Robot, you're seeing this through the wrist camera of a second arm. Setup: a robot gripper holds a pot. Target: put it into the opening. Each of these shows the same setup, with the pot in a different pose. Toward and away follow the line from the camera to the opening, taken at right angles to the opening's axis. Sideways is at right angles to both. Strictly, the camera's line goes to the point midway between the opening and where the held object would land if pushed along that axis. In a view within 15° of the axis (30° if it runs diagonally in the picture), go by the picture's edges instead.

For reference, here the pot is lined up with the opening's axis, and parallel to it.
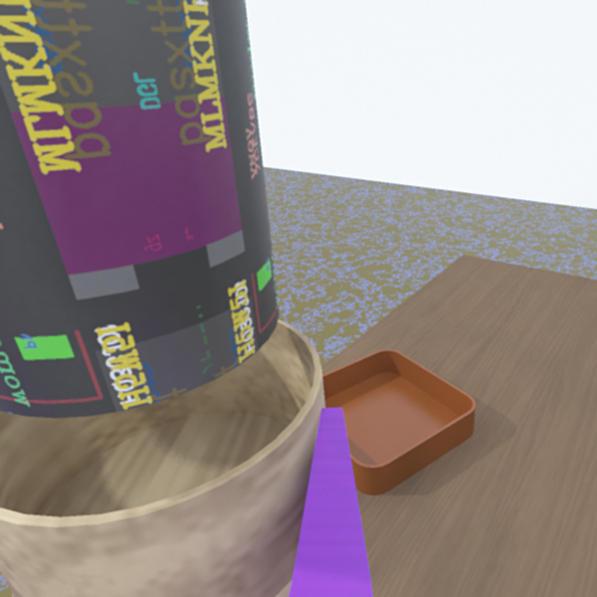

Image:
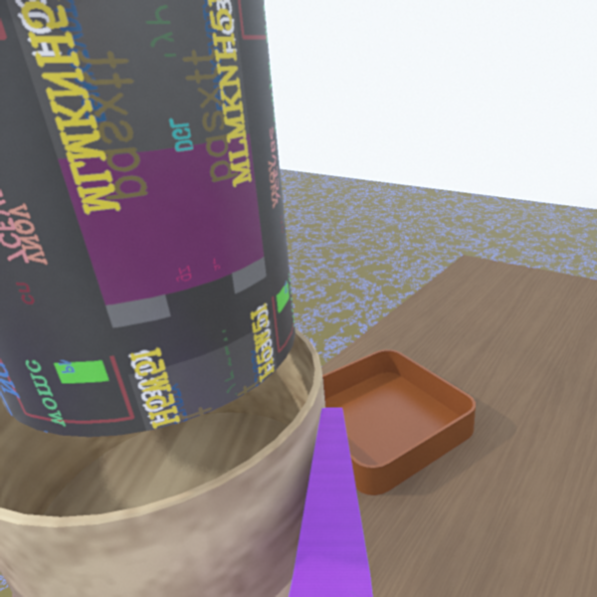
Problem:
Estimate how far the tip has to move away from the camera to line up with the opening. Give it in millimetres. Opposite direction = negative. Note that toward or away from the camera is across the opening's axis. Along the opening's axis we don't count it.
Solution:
-1
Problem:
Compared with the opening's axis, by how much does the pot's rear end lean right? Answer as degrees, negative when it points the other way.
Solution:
0
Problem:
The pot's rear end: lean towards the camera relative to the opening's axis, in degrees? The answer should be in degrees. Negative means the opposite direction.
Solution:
0
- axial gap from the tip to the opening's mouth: 9 mm

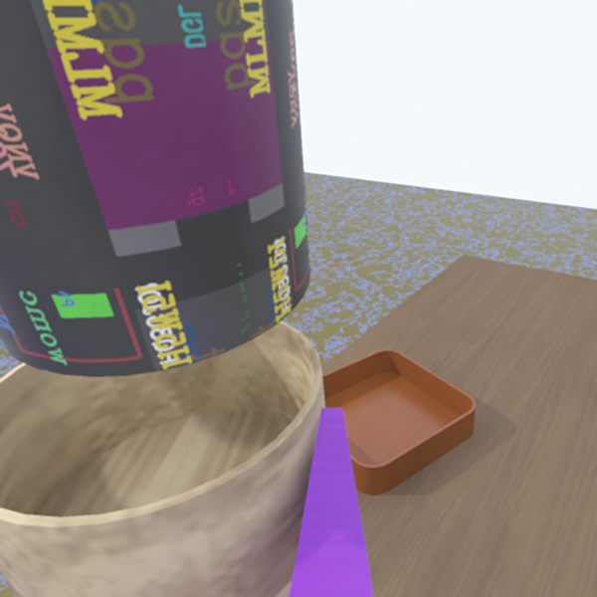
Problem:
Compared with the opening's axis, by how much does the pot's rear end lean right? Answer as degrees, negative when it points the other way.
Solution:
-2
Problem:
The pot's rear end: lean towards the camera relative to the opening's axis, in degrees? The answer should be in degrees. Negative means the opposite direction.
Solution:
6
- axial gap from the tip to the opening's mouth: 23 mm

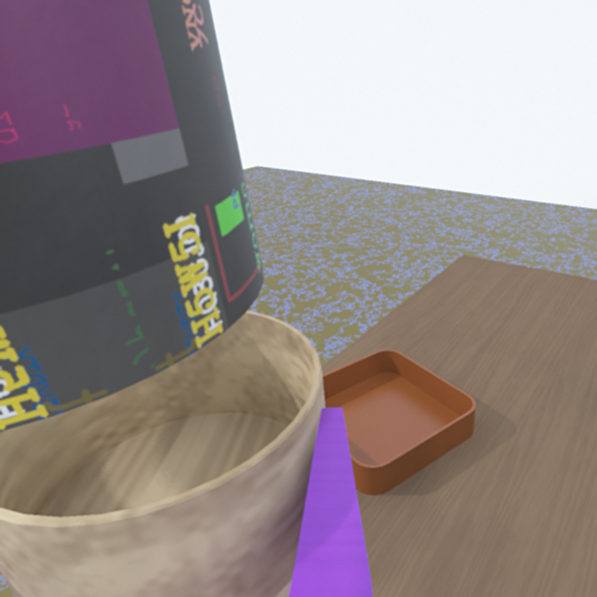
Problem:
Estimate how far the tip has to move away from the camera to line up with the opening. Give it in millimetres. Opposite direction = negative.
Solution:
24
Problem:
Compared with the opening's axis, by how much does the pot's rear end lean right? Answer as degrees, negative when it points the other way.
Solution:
-3
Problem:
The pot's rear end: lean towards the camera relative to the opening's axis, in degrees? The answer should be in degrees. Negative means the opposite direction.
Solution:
-3
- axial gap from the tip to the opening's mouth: 31 mm
